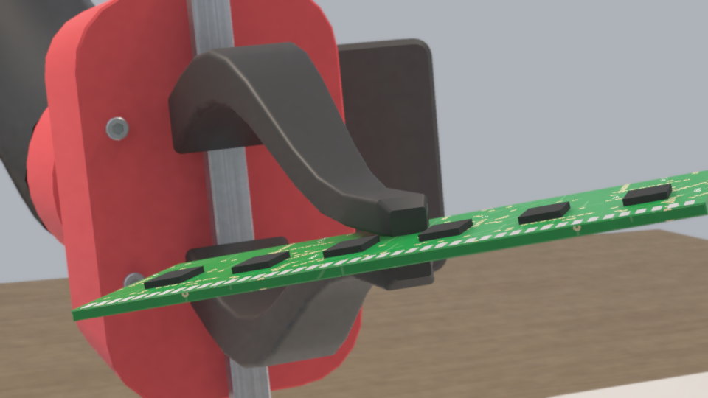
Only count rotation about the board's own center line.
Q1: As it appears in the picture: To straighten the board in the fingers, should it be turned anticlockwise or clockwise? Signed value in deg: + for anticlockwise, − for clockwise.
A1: -6.5
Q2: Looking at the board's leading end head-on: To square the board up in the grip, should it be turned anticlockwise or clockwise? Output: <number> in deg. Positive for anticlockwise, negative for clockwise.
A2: -6.5
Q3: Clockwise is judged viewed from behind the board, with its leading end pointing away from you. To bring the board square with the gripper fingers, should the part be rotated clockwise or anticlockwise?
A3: Anticlockwise
